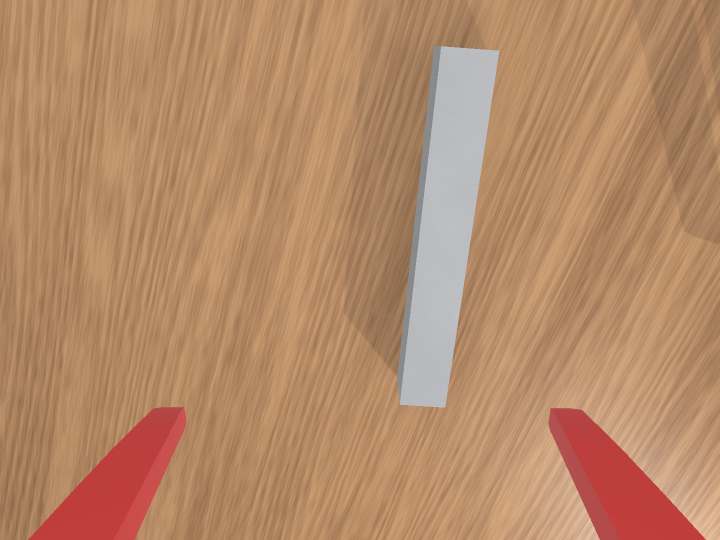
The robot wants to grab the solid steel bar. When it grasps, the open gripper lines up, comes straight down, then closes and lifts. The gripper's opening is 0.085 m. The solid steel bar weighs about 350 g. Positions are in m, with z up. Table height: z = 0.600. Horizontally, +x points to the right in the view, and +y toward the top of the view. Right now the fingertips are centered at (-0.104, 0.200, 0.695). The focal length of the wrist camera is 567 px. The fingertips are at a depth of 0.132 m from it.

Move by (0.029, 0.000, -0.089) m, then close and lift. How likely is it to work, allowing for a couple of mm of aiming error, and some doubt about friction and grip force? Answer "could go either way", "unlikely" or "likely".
likely

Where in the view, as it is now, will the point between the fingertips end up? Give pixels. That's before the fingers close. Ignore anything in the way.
(443, 272)

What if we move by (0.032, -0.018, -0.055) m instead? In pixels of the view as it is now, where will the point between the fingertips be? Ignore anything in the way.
(462, 359)

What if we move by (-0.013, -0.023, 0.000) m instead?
(315, 491)
